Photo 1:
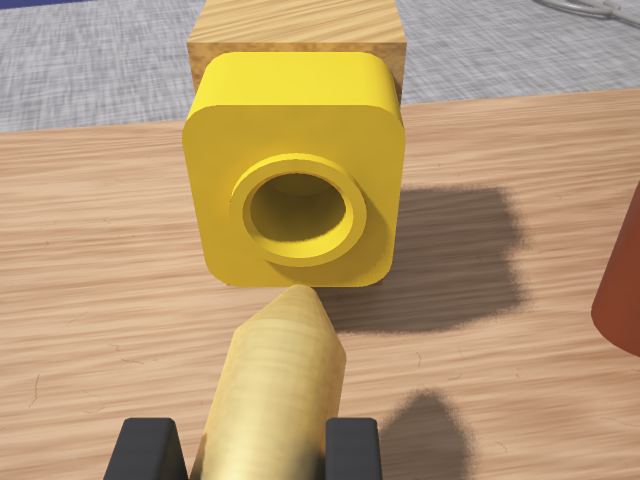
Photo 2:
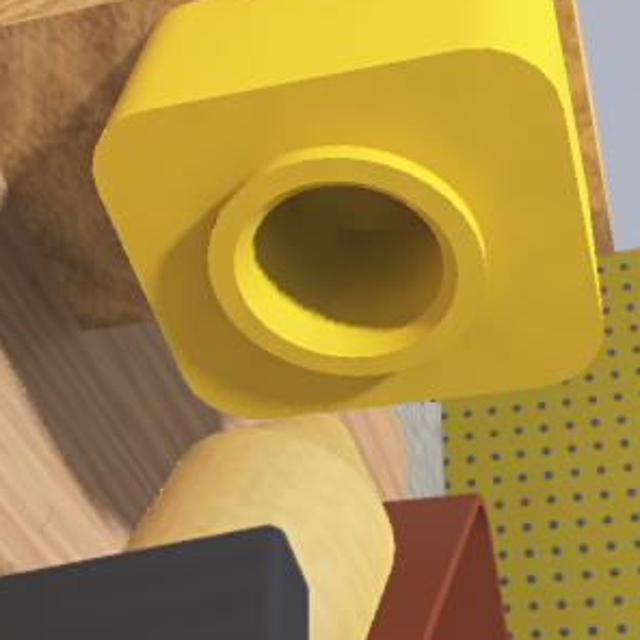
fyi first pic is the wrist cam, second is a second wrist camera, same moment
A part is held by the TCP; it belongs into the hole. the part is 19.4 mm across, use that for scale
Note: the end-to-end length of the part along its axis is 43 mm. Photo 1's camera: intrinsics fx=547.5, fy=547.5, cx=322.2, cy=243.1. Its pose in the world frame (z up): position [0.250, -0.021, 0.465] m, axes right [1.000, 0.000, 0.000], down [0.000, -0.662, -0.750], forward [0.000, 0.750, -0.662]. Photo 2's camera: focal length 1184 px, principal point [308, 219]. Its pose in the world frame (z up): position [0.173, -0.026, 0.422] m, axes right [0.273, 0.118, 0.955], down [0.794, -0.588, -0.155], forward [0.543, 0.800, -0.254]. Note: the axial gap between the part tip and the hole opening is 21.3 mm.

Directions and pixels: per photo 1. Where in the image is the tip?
[302, 293]
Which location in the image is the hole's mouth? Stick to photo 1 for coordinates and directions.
[297, 217]
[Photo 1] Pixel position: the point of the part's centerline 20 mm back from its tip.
[278, 397]
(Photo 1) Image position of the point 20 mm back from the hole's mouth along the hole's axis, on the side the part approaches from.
[294, 286]
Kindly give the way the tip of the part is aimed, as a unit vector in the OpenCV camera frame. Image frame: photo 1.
[0.17, -0.76, 0.62]
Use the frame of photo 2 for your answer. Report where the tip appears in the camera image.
[322, 436]
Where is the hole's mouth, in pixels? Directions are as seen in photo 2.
[344, 274]
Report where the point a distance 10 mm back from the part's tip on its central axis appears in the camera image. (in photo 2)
[285, 511]
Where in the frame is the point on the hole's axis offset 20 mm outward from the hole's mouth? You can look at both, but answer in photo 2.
[324, 413]
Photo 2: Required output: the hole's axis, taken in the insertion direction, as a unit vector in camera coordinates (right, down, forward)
[0.12, -0.59, 0.80]
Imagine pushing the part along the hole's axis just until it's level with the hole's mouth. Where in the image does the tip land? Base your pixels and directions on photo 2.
[344, 286]
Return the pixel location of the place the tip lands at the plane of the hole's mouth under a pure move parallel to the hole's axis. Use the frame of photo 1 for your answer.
[305, 219]
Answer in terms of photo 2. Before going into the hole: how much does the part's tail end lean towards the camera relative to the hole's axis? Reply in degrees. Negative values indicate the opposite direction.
6
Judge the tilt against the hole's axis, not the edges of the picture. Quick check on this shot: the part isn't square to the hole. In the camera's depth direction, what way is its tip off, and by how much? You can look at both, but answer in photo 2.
Away from the camera, 6°
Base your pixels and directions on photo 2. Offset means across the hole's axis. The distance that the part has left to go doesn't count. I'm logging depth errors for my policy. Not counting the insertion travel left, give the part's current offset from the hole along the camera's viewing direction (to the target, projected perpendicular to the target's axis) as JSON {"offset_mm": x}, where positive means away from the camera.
{"offset_mm": 1.6}
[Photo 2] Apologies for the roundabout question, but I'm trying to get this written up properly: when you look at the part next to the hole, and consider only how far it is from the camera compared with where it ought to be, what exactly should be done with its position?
Move it closer to the camera
